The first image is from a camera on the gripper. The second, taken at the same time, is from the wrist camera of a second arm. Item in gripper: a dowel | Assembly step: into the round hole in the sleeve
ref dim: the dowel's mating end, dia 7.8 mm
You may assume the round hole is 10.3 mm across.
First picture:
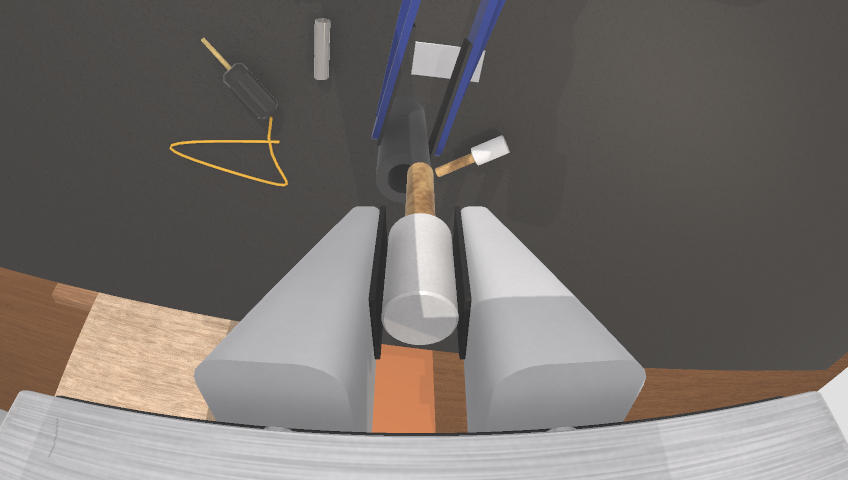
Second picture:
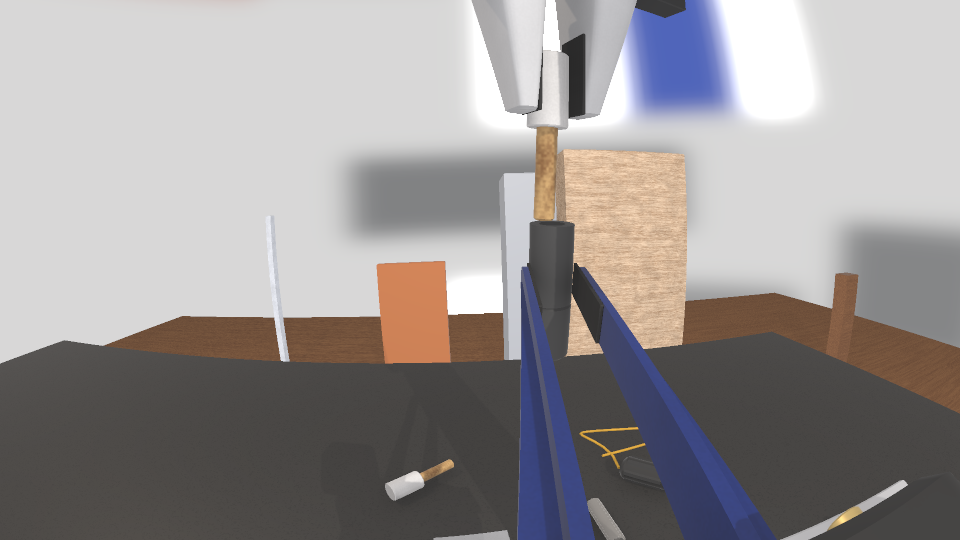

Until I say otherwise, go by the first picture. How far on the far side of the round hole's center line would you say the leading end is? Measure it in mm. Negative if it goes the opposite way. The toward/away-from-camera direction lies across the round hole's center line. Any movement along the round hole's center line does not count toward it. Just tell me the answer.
-3.1

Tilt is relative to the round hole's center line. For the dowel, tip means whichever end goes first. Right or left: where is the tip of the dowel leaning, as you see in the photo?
right

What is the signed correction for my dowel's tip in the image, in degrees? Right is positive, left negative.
-2°

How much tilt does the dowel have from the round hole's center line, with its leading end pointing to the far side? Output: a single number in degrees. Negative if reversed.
0

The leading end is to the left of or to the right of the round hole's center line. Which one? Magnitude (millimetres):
right, 5.1 mm

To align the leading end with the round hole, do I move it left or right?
left

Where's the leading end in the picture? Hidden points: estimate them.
(420, 172)

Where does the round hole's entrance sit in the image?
(403, 178)

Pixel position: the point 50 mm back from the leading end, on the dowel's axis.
(420, 282)

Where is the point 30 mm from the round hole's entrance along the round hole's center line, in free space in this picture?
(404, 235)

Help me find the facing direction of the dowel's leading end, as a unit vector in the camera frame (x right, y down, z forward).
[-0.01, -0.59, 0.81]

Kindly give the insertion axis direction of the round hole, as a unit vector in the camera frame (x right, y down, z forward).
[-0.04, -0.59, 0.81]

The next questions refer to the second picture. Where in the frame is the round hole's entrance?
(552, 223)

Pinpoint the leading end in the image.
(543, 219)

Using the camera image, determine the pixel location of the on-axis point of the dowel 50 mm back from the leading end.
(547, 85)

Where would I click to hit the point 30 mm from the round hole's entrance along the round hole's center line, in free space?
(552, 144)

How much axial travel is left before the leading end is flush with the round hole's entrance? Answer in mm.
2.0 mm

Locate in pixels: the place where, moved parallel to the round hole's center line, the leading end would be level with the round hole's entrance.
(543, 225)

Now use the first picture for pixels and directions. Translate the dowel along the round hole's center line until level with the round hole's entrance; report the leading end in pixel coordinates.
(420, 169)
